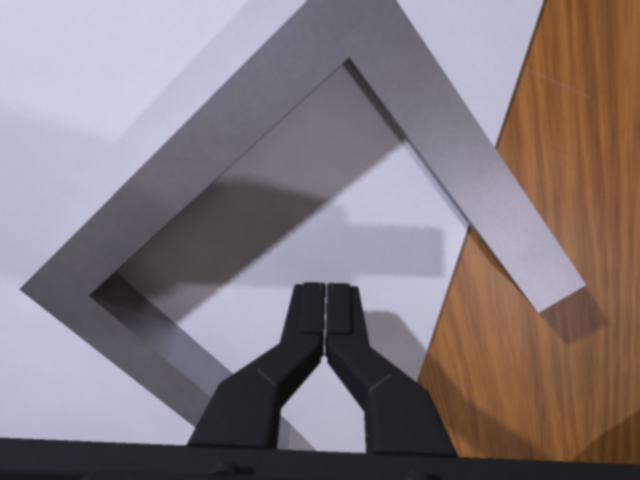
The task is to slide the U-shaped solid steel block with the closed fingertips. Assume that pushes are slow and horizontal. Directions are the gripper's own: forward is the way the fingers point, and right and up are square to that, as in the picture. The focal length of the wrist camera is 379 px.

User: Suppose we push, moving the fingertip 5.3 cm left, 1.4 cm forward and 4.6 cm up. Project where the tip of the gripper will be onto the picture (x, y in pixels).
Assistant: [120, 123]

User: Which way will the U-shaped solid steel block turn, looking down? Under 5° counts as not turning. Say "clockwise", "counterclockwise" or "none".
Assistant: none
